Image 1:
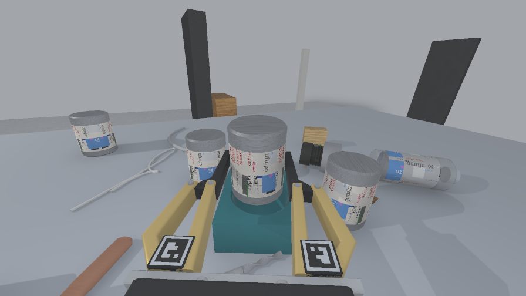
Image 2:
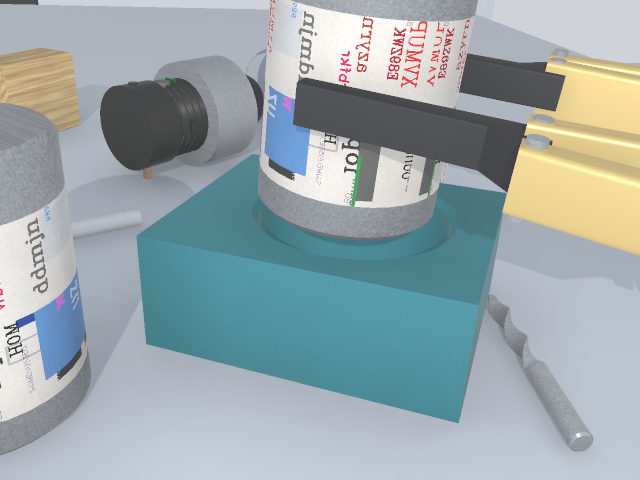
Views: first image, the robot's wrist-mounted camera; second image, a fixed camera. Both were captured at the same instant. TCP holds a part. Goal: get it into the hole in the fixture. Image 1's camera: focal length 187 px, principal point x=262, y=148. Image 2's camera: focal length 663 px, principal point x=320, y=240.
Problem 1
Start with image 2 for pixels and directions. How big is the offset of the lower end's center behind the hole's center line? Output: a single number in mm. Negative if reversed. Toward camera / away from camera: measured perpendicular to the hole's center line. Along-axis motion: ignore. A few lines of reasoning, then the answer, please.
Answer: Image 2: lower end at x=345, y=200, hole at x=355, y=211
Image 1: lower end at x=257, y=188, hole at x=260, y=193
Let g be the gap along the axis, d the offset away from image 2's camera, and s the offset to the right in image 2
s ≈ -3.3 mm
In image 2 it looks 3.4 mm out along the axis: 0.92 g + 0.4 d = 3.4
In image 1 it looks -3.6 mm across the axis (right is positive): 0.96 d + 0.28 s = -3.6
Solving: g = 4.9 mm, d = -2.8 mm
Answer: -2.8
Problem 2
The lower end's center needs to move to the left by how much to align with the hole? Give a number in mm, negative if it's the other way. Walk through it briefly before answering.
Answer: Lower end at x=345, y=200, hole at x=355, y=211
Gap along the axis ≈ 5.0 mm
Pushed straight in, it lands at x=344, y=214
Its miss has a component of 10.4 px to the left
Scale that way ≈ 3.16 px/mm
Offset = 10.4 / 3.16 = 3.3 mm
Answer: -3.3
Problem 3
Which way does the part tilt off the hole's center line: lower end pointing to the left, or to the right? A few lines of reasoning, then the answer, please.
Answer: Lower end at x=345, y=200
50 mm back along its center line: x=367, y=37
If it were straight, that would be at x=355, y=34
The difference has a component of 12.6 px to the right
At about 3.62 px/mm, that's 12.6 / 3.62 = 3.5 mm
Its back end leans asin(3.5 / 50) = 4° that way, so its lower end points to the left
Answer: left
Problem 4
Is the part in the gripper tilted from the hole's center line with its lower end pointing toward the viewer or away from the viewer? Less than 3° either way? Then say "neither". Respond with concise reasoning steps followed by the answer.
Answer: If it were straight, the part would be seen about 67° from end-on
It's seen about 65° from end-on
Its back end leans 67 - 65 = 2° toward the viewer, so its lower end points away from the viewer
Answer: neither
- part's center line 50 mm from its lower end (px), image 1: x=257, y=148
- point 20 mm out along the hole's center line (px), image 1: x=261, y=177
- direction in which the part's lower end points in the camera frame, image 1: [-0.01, 0.88, 0.47]
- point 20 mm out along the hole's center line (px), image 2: x=359, y=151
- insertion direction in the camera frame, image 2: [-0.04, 0.90, 0.44]
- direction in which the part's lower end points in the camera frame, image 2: [-0.11, 0.87, 0.48]
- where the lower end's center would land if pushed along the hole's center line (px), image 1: x=257, y=191
